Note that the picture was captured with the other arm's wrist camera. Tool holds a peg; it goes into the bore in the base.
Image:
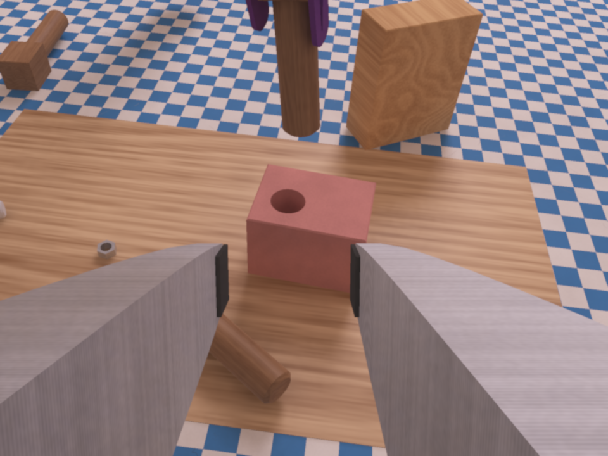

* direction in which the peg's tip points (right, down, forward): [0.05, 0.77, 0.64]

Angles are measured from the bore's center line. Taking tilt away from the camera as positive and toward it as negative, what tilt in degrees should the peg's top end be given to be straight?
-7°
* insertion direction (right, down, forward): [-0.06, 0.68, 0.73]

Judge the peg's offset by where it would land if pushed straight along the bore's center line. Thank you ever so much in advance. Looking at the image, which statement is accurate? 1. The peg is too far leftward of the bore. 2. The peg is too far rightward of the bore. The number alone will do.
2

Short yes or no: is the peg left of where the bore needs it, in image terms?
No

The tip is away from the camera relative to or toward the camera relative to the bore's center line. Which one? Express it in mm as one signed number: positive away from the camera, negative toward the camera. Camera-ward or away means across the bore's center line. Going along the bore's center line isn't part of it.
4.6

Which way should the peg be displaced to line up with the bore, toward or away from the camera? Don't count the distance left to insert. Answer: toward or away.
toward
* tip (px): (301, 129)
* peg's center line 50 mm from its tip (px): (295, 26)
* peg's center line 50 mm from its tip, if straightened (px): (307, 32)
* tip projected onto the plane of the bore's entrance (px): (297, 195)

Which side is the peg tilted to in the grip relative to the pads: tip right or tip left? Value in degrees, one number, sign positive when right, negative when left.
8
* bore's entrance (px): (288, 201)

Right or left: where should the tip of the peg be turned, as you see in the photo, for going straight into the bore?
left
